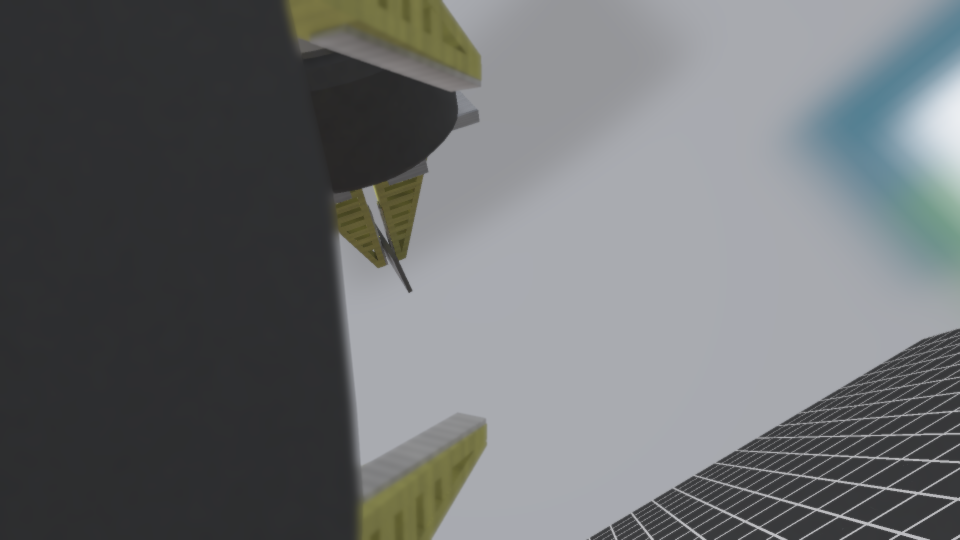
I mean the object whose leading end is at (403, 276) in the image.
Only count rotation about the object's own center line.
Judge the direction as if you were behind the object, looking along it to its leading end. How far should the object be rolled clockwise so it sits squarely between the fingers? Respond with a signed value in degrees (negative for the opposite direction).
-6
